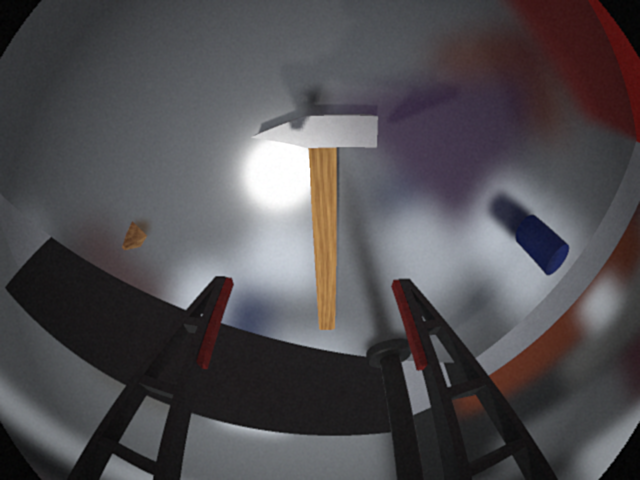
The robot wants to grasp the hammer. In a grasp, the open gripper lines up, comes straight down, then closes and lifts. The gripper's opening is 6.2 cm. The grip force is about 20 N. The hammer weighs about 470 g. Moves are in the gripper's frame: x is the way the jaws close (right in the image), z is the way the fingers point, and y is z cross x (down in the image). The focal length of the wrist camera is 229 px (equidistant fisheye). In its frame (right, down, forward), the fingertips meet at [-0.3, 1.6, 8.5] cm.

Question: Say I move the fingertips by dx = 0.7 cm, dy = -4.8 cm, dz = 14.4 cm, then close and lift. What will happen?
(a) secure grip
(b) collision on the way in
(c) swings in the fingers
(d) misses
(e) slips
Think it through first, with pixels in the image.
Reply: Open fingertips: [287, 117] and [358, 119]
Their height above the table: 0.2 cm
Way in: a finger hits the hammer at [366, 124].
Answer: b

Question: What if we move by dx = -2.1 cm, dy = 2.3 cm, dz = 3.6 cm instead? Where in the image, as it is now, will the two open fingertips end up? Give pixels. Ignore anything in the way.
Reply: [224, 264] and [331, 267]

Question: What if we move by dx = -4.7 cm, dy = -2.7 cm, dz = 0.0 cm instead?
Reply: [121, 221] and [261, 219]

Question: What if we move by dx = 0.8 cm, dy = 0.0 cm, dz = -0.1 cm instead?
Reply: [252, 283] and [411, 283]

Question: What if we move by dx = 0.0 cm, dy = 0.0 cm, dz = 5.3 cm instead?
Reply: [259, 215] and [367, 217]

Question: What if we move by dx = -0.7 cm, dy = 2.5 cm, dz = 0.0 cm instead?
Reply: [232, 317] and [365, 320]

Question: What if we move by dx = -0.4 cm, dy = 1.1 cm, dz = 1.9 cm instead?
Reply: [240, 269] and [369, 271]

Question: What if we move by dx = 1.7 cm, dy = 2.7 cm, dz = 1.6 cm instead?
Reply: [284, 298] and [402, 296]

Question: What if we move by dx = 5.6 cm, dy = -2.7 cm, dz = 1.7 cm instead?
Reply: [380, 200] and [497, 210]
